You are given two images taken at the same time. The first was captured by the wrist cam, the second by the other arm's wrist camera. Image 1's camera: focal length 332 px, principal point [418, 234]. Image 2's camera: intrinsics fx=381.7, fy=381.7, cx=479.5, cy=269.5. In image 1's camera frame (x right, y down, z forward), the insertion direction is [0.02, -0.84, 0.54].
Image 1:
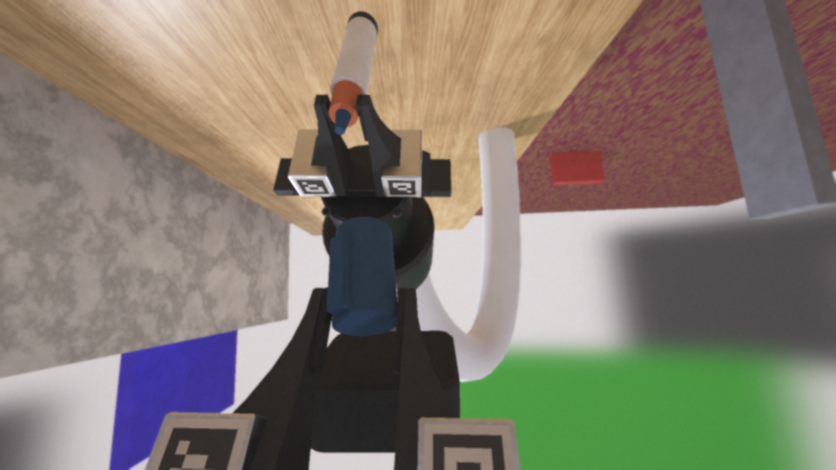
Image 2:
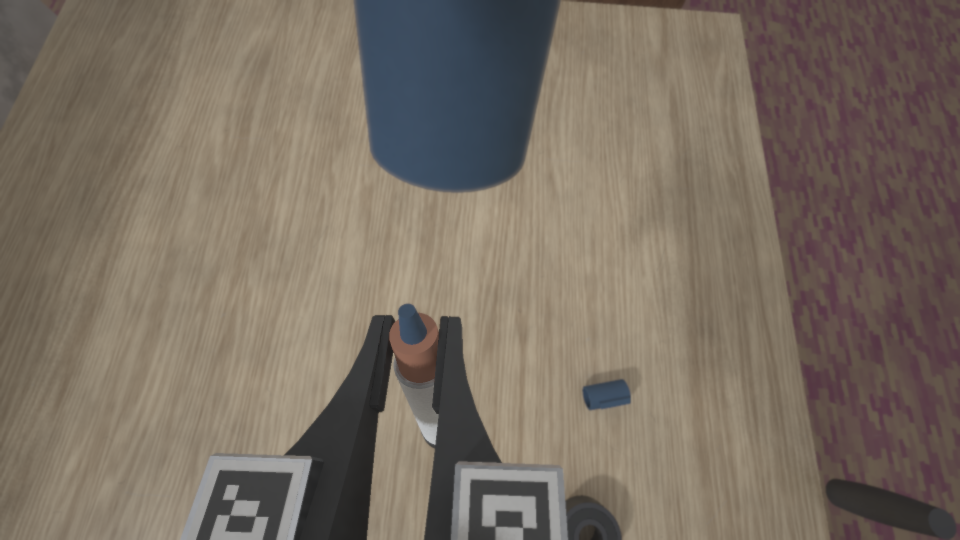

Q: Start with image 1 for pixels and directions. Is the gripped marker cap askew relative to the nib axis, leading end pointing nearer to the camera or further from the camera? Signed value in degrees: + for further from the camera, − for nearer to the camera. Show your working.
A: Leading end at [364, 233]
20 mm back along its center line: [365, 293]
If it were straight, that would be at [356, 295]
The difference has a component of 2.8 px nearer to the camera
At about 1.47 px/mm, that's 2.8 / 1.47 = 1.9 mm
Its tail end leans asin(1.9 / 20) = 5° that way, so its leading end points further from the camera
Final answer: 5
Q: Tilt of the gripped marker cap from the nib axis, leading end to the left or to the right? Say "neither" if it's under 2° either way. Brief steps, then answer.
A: Leading end at [364, 233]
20 mm back along its center line: [365, 293]
If it were straight, that would be at [356, 295]
The difference has a component of 8.2 px to the right
At about 3.74 px/mm, that's 8.2 / 3.74 = 2.2 mm
Its tail end leans asin(2.2 / 20) = 6° that way, so its leading end points to the left
Final answer: left
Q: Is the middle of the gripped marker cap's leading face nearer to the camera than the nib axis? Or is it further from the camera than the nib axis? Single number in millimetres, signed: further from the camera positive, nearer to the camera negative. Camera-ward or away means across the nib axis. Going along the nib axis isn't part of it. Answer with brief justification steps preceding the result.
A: Image 1: leading end at [364, 233], nib at [339, 131]
Image 2: leading end at [449, 147], nib at [406, 310]
Let g be the gap along the axis, d the offset away from image 1's camera, and s the offset to the right in image 1
s ≈ 13.4 mm
In image 1 it looks 26.9 mm out along the axis: 0.67 g + 0.74 d - 0.06 s = 26.9
In image 2 it looks 15.5 mm out along the axis: 0.58 g - 0.62 d - 0.52 s = 15.5
Solving: g = 40.0 mm, d = 1.2 mm
Final answer: 1.2
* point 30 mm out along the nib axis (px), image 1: [325, 196]
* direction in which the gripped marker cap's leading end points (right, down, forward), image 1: [-0.11, -0.80, 0.59]
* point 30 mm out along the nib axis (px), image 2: [369, 191]
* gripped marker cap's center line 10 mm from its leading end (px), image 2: [455, 46]
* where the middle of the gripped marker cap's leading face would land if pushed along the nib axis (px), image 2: [467, 334]
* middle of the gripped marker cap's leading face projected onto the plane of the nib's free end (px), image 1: [376, 142]
